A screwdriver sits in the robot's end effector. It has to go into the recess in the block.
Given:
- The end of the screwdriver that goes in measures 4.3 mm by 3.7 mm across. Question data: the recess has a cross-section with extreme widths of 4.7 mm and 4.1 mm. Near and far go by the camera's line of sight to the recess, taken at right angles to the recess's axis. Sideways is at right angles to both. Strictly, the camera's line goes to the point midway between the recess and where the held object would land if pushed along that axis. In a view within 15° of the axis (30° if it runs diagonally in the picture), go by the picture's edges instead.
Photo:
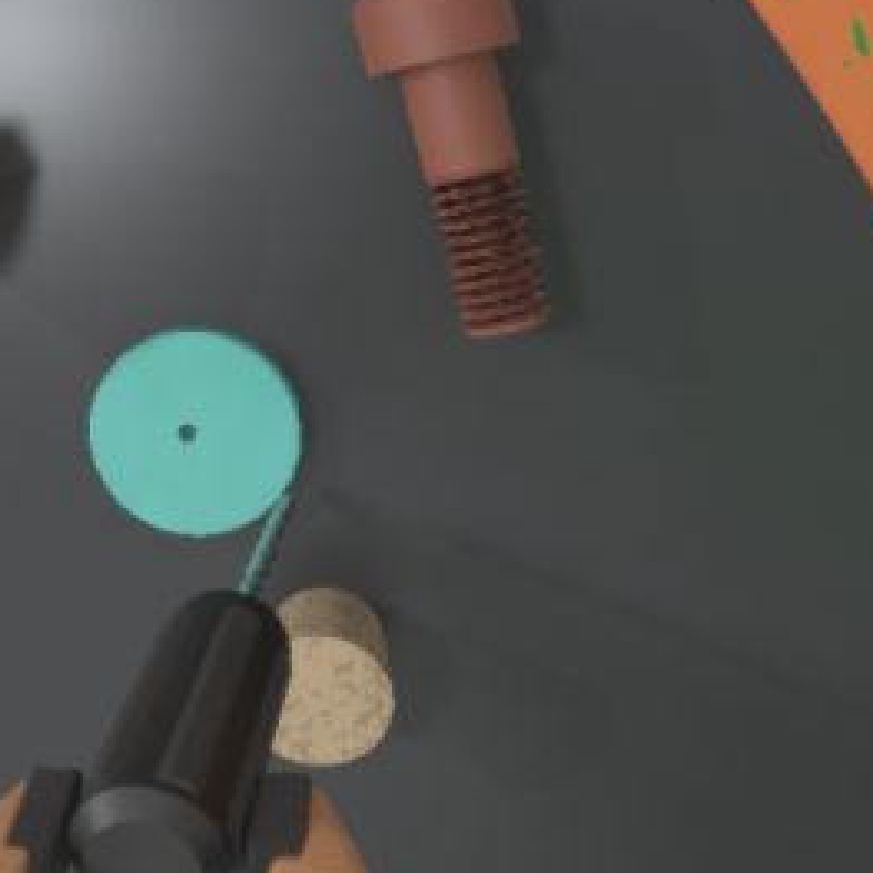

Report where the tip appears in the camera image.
(286, 502)
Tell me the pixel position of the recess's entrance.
(188, 434)
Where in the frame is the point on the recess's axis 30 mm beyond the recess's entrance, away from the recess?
(164, 477)
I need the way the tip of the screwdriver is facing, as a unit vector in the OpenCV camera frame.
[0.06, -0.47, 0.88]
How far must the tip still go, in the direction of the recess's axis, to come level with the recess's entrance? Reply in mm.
11.5 mm
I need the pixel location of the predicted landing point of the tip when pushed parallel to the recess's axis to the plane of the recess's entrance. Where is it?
(291, 484)
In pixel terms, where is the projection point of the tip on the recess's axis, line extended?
(179, 449)
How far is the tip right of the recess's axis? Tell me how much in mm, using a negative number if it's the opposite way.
26.2
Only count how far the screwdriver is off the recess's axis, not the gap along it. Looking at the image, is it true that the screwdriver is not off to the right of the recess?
No
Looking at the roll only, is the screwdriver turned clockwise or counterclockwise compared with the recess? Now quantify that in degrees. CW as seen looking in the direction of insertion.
Can't tell exactly from this view: probably between 31.0° clockwise and 12.0° counterclockwise. A closer look or another angle would help.
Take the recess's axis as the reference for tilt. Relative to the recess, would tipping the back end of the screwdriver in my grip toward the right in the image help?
Yes
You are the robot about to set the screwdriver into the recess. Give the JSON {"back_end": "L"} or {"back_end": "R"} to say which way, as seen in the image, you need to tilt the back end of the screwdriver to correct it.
{"back_end": "R"}
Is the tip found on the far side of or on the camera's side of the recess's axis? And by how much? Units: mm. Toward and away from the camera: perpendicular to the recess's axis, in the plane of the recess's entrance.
2.7 mm to the far side
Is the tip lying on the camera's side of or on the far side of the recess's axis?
Far side
